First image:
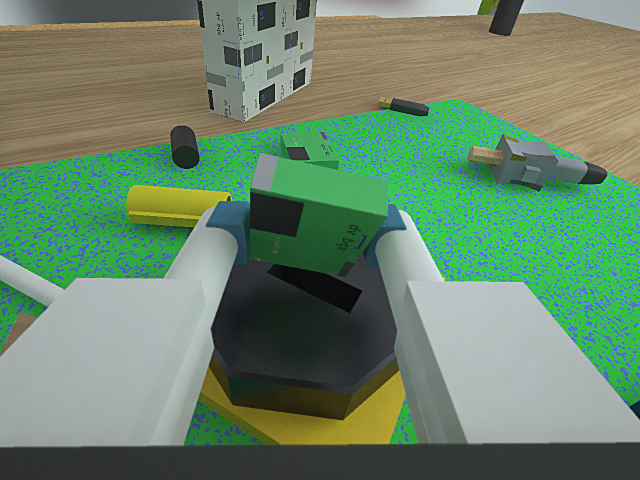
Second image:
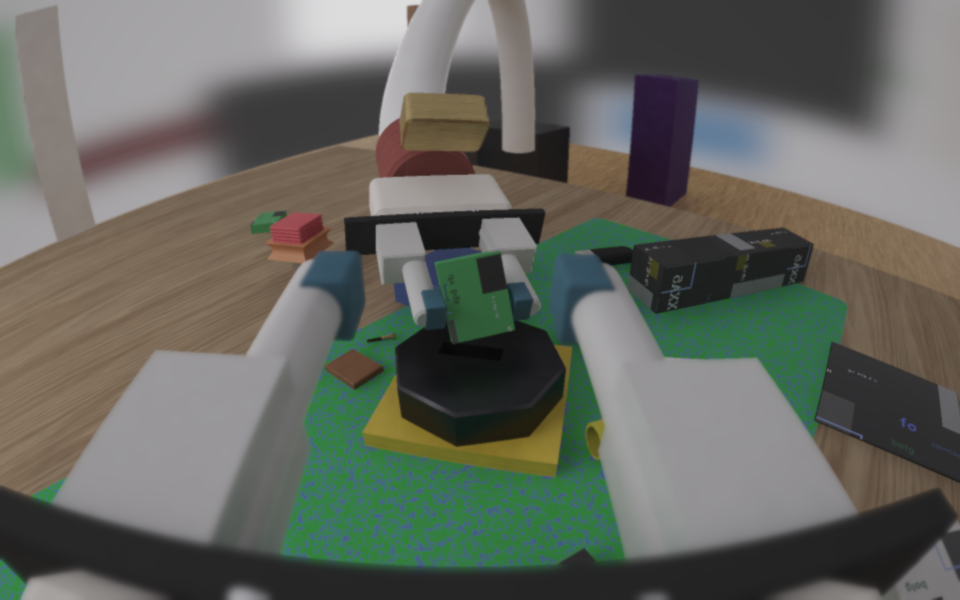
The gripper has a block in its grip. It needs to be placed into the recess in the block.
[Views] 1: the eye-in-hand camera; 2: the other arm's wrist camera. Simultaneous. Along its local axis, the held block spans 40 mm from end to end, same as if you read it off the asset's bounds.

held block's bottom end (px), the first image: [300, 254]
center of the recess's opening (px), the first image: [314, 281]
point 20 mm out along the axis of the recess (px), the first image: [319, 239]
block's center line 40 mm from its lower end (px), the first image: [322, 185]
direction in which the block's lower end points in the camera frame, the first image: [-0.18, 0.44, 0.88]
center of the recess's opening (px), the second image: [471, 351]
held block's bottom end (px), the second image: [482, 334]
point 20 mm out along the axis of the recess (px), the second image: [470, 318]
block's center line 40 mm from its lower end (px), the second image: [467, 257]
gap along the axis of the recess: 10.7 mm
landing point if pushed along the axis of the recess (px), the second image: [482, 351]
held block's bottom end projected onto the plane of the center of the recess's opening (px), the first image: [299, 275]
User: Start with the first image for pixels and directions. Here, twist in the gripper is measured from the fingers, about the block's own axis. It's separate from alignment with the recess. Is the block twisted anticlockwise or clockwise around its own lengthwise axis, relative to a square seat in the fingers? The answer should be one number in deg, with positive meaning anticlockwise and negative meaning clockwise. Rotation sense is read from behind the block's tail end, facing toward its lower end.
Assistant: -7
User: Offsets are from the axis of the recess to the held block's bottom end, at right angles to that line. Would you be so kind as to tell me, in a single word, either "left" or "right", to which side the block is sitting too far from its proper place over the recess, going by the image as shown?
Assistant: left
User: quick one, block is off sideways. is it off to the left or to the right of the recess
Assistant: to the left
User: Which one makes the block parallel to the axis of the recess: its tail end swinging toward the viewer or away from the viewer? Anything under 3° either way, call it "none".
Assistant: away
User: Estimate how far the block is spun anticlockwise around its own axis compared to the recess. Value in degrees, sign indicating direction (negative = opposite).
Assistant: 24
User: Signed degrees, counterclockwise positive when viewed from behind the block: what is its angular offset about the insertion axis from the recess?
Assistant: +24
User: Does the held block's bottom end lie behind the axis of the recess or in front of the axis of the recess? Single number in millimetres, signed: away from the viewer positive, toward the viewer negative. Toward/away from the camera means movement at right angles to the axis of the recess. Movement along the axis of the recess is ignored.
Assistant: 2.1
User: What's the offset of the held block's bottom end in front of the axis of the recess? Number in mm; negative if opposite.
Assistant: -2.1
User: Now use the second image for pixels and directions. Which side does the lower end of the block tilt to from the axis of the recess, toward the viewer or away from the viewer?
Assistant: toward
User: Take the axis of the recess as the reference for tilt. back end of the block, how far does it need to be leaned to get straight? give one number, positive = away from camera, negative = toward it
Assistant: -19°
